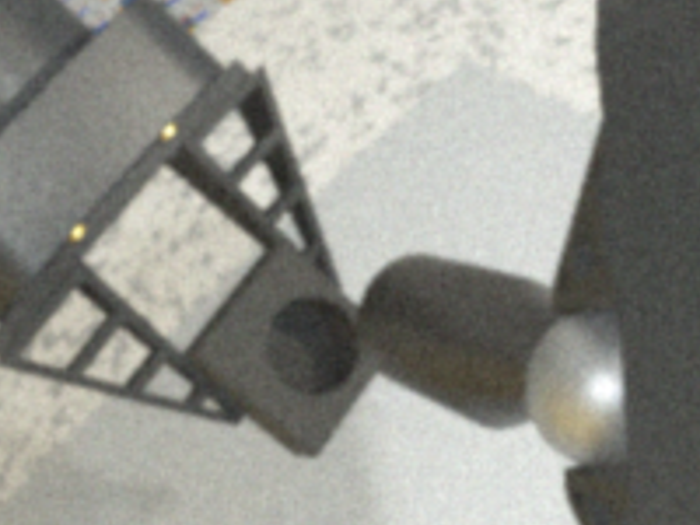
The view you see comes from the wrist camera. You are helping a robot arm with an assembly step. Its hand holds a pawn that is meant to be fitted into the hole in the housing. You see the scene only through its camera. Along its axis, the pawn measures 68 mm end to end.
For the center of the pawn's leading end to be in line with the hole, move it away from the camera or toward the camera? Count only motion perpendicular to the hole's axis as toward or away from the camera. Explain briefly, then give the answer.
Leading end at [415, 318], hole at [313, 345]
Gap along the axis ≈ 67.3 mm
Pushed straight in, it lands at [303, 346]
Its miss has a component of 9.9 px toward the camera
Scale that way ≈ 3.64 px/mm
Offset = 9.9 / 3.64 = 2.7 mm
Final answer: Away

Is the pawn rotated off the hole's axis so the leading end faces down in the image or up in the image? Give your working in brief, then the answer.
Leading end at [415, 318]
50 mm back along its center line: [576, 378]
If it were straight, that would be at [562, 283]
The difference has a component of 96.2 px down in the image
At about 6.76 px/mm, that's 96.2 / 6.76 = 14.2 mm
Its back end leans asin(14.2 / 50) = 16° that way, so its leading end points up in the image
Final answer: Up

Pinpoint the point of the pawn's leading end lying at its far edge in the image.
[469, 305]

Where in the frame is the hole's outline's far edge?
[358, 334]

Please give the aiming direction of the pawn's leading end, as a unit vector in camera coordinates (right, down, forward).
[-0.55, -0.19, 0.82]

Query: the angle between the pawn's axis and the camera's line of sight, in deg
31

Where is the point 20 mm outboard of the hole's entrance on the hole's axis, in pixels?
[341, 338]

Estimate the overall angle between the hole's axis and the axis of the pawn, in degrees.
17
